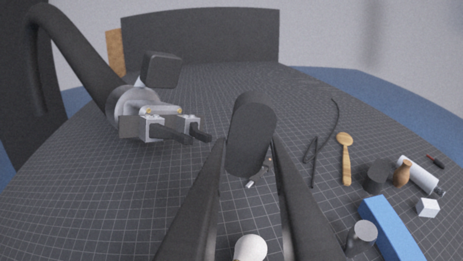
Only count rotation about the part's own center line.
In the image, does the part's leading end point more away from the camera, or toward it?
Away
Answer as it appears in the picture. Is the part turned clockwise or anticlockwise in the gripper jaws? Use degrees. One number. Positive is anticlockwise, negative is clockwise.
-14
